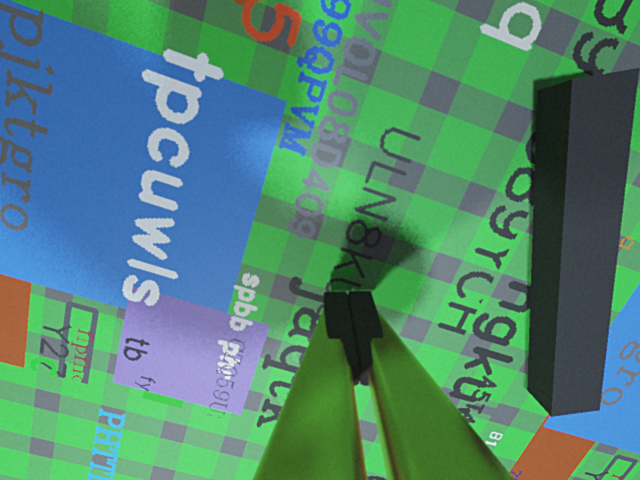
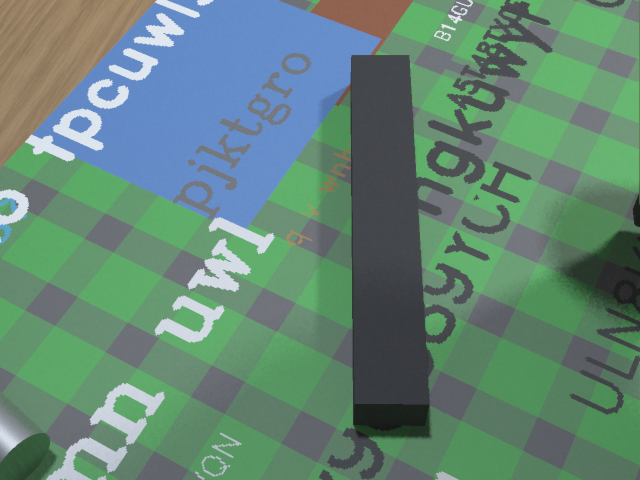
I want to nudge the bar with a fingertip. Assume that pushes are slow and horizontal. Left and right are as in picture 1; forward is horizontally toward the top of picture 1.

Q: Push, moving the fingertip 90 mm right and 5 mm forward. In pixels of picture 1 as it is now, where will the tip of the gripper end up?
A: (585, 287)

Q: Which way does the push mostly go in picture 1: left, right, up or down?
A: right

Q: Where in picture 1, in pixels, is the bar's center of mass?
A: (571, 264)

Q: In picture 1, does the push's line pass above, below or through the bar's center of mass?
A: Below it

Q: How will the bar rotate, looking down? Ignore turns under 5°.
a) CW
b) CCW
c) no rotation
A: b

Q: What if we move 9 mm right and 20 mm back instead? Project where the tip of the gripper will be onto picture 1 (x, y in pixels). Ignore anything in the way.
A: (369, 344)
